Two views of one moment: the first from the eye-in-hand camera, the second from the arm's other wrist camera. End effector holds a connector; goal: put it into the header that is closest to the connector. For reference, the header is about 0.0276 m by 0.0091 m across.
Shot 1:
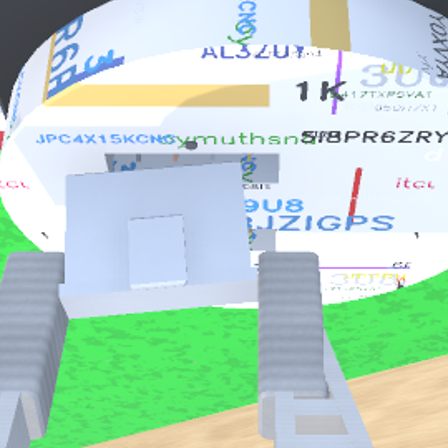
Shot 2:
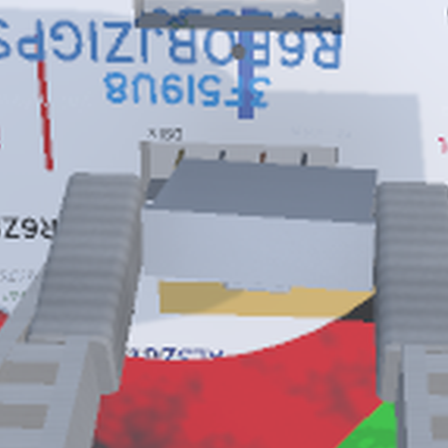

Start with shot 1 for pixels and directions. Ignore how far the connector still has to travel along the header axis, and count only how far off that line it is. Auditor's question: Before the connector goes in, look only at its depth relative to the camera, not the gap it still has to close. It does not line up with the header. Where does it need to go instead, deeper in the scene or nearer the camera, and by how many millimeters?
Deeper in the scene, 0.7 mm
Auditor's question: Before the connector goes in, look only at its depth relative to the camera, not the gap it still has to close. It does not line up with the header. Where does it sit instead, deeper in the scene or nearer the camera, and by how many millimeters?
Nearer the camera, 0.7 mm
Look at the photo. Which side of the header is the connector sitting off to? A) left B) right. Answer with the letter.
A
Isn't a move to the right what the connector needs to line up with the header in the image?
Yes
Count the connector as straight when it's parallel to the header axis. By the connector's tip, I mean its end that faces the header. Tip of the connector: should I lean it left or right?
Right.
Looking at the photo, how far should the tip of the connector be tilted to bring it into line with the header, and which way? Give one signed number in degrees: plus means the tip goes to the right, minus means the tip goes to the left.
6°
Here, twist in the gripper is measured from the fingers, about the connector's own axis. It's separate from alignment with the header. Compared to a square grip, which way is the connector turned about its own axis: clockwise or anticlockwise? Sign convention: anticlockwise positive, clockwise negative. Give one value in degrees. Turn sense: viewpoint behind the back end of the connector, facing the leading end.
0
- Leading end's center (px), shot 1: [155, 180]
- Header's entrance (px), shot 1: [193, 168]
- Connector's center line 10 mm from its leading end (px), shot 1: [158, 237]
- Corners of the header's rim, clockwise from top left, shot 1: [104, 153], [279, 153], [278, 183], [111, 183]
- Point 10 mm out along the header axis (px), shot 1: [191, 224]
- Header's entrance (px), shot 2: [239, 174]
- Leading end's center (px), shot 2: [279, 191]
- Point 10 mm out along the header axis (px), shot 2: [233, 203]
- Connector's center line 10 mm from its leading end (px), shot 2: [268, 219]
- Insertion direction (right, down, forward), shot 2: [0.01, -0.42, 0.91]
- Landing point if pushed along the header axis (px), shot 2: [280, 183]
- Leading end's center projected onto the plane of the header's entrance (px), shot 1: [156, 164]
